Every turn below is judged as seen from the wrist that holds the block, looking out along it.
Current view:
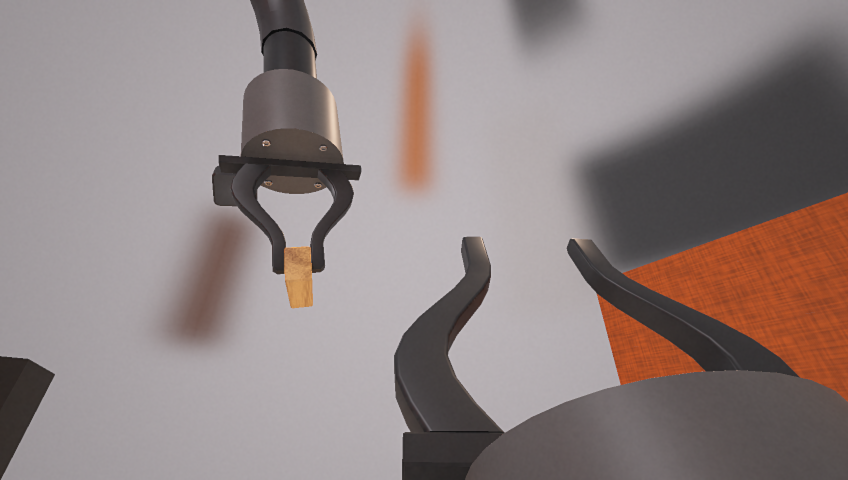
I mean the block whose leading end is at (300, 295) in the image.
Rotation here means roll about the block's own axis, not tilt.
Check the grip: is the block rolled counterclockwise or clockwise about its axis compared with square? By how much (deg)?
clockwise, 5°
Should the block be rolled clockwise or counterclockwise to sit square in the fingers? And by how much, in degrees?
counterclockwise, 5°
